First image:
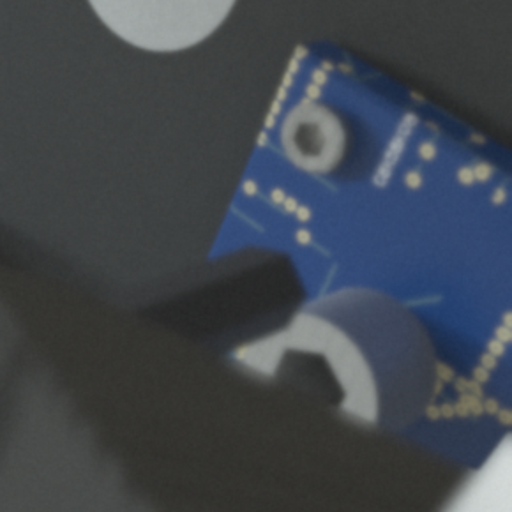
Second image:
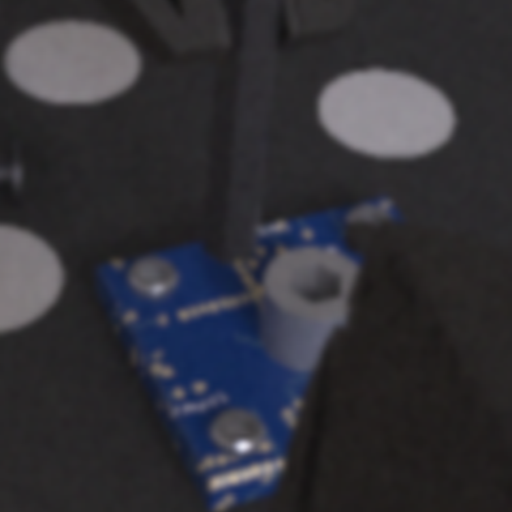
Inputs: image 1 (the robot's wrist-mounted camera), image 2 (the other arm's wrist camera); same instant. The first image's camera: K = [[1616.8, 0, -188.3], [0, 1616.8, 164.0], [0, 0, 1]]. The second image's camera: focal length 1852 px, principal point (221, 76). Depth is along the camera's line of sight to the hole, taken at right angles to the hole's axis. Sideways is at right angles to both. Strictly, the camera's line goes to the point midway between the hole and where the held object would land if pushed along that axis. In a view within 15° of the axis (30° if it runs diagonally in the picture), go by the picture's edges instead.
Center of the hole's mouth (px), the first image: (307, 387)
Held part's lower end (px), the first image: (272, 285)
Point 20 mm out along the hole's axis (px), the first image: (148, 461)
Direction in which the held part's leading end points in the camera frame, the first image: [0.77, -0.19, 0.61]
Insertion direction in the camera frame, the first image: [0.77, -0.19, 0.61]
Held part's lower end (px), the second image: (229, 248)
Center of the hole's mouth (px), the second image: (315, 283)
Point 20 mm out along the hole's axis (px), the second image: (332, 157)
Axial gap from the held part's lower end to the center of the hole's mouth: 10.8 mm
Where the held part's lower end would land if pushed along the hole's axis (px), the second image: (223, 315)
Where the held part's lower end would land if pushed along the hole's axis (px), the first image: (355, 252)

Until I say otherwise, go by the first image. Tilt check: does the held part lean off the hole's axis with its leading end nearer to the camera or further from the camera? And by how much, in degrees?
0.0 deg

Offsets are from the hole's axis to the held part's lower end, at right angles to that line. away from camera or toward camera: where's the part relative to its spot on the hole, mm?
toward camera, 9.9 mm

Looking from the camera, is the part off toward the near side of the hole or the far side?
Near side

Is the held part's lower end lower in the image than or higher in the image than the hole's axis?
Higher

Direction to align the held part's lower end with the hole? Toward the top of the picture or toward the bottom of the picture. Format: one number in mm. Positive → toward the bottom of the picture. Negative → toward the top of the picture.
8.1

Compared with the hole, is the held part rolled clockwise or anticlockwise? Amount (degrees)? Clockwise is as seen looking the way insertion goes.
Clockwise, 5.7 deg
